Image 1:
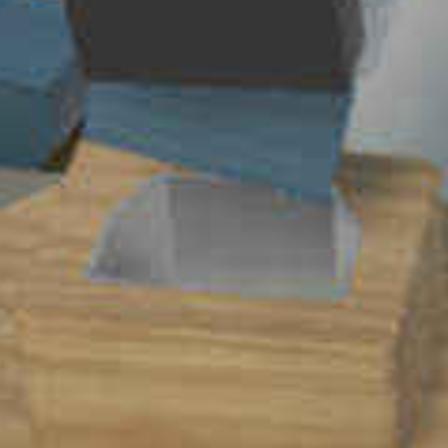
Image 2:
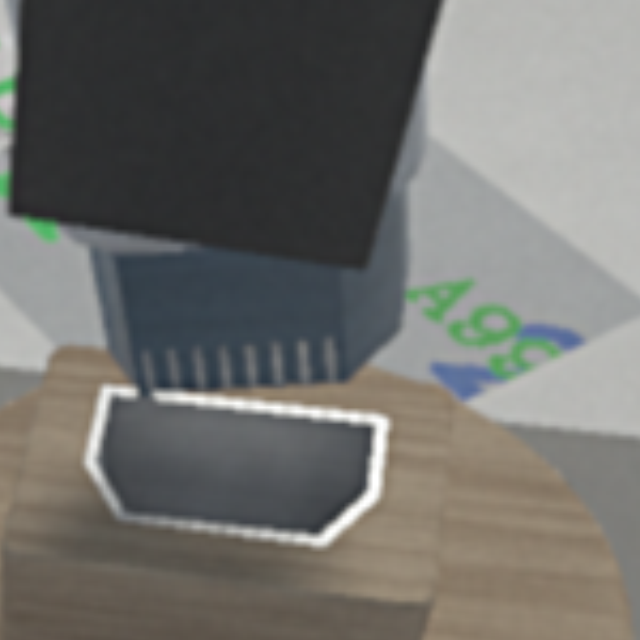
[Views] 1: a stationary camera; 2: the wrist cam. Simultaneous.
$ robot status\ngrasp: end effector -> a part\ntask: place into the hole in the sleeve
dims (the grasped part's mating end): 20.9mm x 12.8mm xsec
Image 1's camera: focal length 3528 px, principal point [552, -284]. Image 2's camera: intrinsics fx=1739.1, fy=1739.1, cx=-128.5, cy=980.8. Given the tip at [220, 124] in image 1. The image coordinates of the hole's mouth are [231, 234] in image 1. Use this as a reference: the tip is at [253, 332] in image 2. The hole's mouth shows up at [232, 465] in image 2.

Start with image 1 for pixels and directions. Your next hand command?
Swing the part's tail end 12 deg to the left and 4 deg further from the camera, pivoting on its tip. Then slide it straight in.
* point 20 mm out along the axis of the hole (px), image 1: [214, 54]
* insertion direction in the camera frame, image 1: [0.02, 0.83, 0.56]
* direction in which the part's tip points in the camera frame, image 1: [-0.20, 0.79, 0.57]
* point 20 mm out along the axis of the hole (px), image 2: [267, 242]
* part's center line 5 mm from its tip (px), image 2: [246, 272]
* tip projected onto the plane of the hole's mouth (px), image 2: [232, 464]
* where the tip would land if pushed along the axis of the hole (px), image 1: [231, 235]
